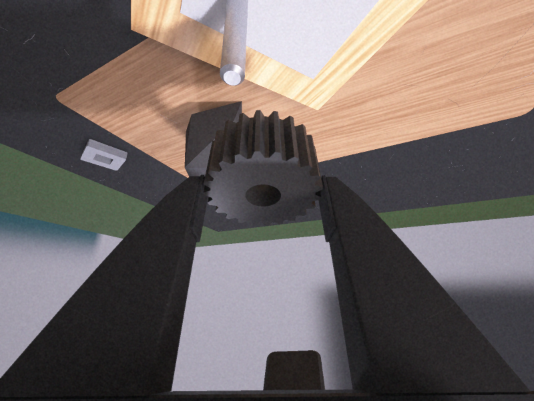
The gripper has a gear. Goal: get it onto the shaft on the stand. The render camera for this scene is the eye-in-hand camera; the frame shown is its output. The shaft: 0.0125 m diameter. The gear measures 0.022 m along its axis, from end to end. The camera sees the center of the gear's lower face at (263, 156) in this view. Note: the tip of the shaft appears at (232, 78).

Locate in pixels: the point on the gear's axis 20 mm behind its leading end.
(263, 192)
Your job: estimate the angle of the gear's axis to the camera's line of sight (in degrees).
43°
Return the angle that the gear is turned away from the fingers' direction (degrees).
0°
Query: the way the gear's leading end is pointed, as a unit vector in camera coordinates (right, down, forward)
[-0.01, -0.80, 0.60]
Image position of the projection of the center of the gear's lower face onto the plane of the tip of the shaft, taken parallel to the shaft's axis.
(263, 78)
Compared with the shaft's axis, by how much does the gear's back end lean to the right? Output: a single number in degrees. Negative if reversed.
-1
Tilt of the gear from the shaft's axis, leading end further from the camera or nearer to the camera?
Further
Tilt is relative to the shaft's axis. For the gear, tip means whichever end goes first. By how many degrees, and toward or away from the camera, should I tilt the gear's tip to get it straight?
15 degrees, toward the camera.
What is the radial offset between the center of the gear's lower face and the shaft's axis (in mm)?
15.6 mm
